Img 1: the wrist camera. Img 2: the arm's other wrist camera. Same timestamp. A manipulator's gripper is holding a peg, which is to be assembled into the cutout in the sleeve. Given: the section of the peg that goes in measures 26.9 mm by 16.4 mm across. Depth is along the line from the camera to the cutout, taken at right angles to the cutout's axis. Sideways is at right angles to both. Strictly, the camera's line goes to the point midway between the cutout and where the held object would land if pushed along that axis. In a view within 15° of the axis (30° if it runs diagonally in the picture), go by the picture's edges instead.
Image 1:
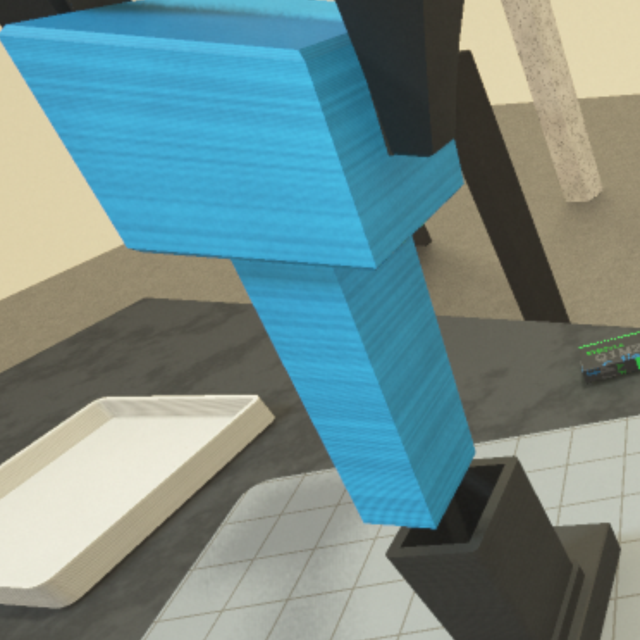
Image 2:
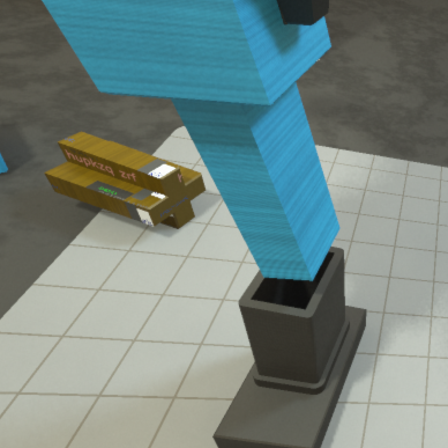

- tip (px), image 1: (423, 485)
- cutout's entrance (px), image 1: (455, 503)
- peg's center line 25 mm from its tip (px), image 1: (391, 402)
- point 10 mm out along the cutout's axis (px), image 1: (437, 475)
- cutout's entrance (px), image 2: (295, 274)
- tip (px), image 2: (304, 251)
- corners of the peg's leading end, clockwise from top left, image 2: (297, 225), (340, 228), (312, 280), (263, 277)
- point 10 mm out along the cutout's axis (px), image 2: (293, 255)
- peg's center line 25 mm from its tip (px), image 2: (282, 195)
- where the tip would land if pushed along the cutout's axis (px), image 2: (306, 269)
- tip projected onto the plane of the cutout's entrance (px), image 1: (442, 513)
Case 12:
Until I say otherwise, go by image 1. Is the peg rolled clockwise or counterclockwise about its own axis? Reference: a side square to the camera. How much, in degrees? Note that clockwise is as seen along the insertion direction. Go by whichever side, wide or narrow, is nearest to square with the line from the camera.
34° clockwise
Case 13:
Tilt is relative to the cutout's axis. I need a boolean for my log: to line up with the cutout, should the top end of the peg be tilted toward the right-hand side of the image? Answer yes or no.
no
